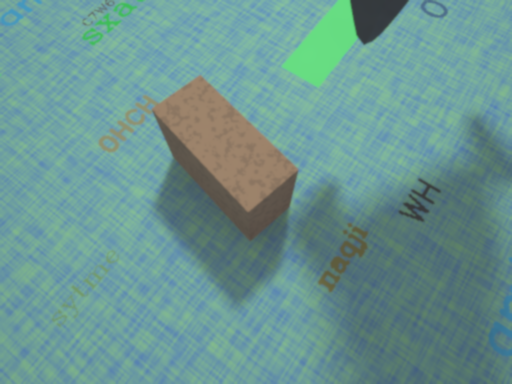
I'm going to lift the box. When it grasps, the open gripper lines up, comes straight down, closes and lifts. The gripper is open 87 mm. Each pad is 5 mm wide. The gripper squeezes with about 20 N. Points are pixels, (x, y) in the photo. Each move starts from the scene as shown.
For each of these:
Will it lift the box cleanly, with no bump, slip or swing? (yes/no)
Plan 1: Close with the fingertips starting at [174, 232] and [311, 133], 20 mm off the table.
yes
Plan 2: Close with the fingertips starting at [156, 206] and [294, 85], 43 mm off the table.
yes
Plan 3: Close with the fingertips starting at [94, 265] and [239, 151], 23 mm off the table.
no
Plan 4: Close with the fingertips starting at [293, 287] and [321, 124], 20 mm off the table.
no
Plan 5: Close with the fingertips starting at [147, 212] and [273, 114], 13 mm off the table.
yes
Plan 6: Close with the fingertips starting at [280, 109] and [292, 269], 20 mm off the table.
no
